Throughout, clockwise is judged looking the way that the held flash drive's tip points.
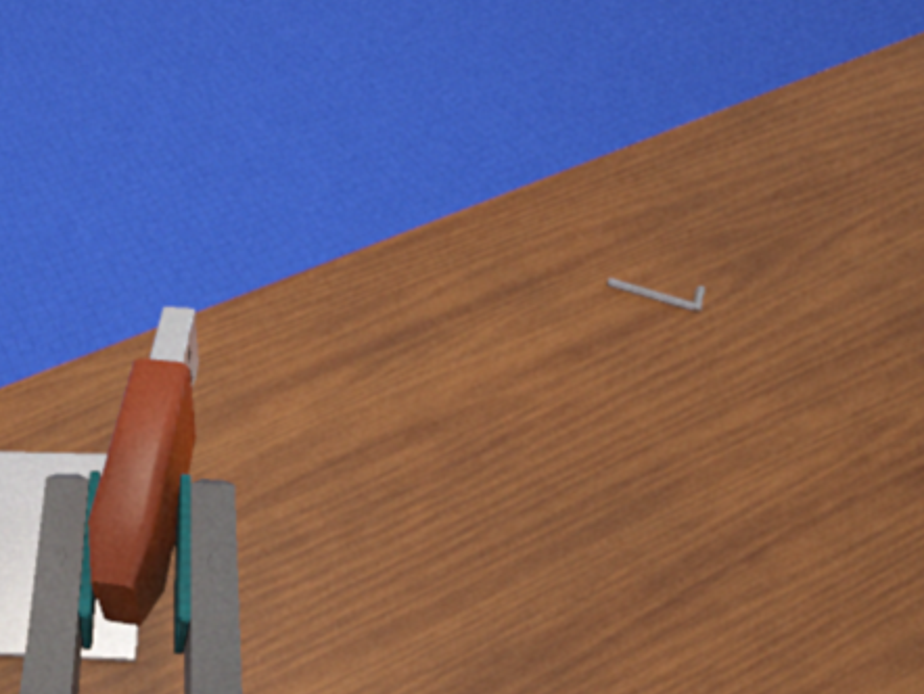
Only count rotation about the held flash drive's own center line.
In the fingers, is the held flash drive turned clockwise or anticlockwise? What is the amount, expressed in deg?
7.4° anticlockwise

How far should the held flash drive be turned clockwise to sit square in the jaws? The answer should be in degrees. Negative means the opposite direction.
+7.4
